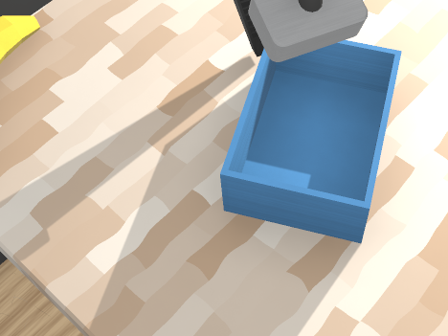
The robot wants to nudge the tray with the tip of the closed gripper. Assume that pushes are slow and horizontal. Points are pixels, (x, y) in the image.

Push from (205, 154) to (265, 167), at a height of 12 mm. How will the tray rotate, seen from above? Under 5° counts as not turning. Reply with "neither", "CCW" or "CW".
CCW
